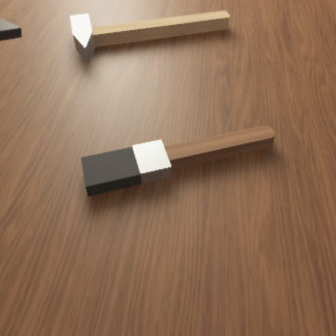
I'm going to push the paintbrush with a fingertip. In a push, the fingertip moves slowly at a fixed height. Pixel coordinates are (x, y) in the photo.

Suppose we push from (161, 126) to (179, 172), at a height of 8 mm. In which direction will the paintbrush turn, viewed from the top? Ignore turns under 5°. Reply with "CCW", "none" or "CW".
CW
